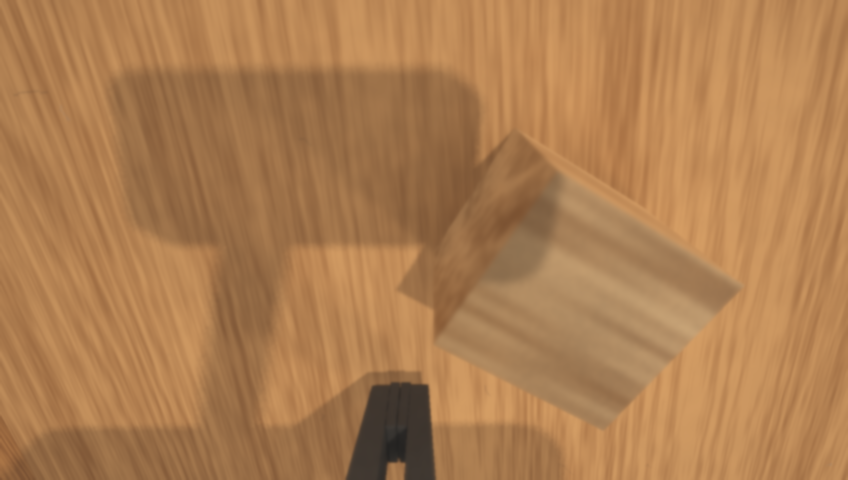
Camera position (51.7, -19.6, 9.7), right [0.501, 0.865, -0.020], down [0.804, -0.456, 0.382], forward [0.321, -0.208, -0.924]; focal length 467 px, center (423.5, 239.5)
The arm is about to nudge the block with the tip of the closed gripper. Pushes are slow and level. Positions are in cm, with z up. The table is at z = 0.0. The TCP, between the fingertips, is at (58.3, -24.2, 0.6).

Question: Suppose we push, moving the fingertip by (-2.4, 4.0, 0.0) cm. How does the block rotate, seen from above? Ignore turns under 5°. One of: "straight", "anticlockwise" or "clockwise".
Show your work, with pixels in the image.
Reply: The push goes from (401, 398) to (504, 247).
In the image, it goes mostly up.
The center of mass is at (555, 265). Projected to the push's height, it's at (542, 241).
The push's line passes left of the center of mass.
Pushing up, left of the center of mass, turns it clockwise.
Answer: clockwise
